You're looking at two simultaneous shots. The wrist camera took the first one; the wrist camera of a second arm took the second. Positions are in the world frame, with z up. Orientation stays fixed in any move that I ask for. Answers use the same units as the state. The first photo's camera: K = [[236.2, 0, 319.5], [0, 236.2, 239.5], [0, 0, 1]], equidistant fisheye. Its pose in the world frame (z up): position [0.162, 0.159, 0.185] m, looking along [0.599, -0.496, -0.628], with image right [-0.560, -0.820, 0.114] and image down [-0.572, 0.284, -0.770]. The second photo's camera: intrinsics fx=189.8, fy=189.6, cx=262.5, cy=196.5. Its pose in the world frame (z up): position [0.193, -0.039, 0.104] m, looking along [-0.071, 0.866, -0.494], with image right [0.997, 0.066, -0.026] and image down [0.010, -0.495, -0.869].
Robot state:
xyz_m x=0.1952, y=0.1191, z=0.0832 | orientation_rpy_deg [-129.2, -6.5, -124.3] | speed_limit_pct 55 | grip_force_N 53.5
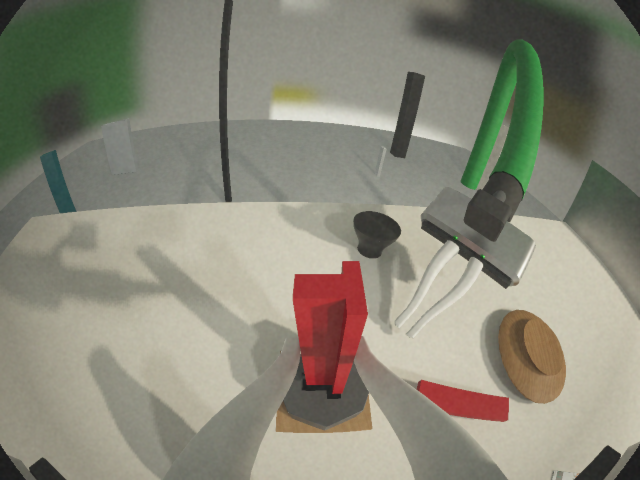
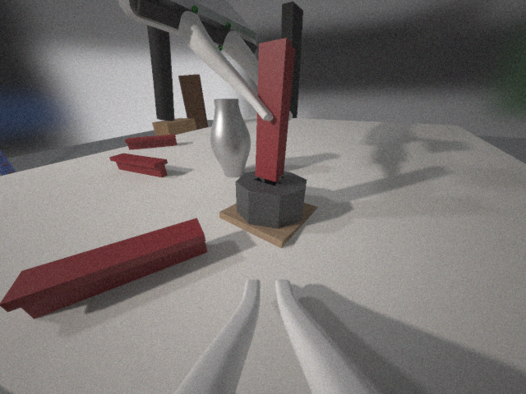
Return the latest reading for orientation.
[-129.2, -6.5, -124.3]
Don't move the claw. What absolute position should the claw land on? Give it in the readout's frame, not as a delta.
x=0.1952, y=0.1191, z=0.0832
